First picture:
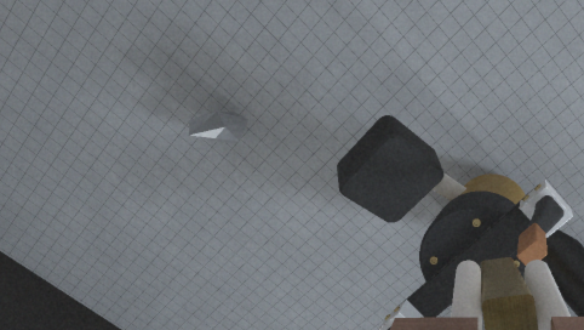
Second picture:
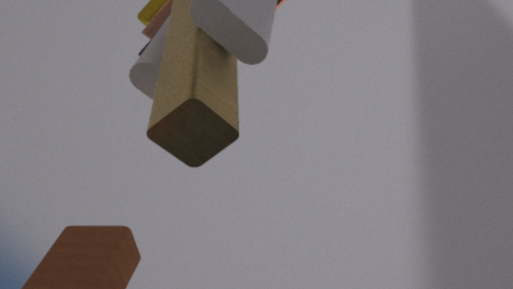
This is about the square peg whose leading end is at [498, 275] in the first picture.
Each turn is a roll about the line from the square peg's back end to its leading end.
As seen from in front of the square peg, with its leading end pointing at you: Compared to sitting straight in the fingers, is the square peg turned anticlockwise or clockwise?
clockwise

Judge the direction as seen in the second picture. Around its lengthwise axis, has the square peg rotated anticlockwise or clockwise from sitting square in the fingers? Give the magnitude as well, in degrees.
clockwise, 8°

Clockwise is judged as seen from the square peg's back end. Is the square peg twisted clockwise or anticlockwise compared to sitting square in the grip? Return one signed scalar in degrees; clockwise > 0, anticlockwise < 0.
-8

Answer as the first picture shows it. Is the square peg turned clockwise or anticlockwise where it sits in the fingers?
anticlockwise
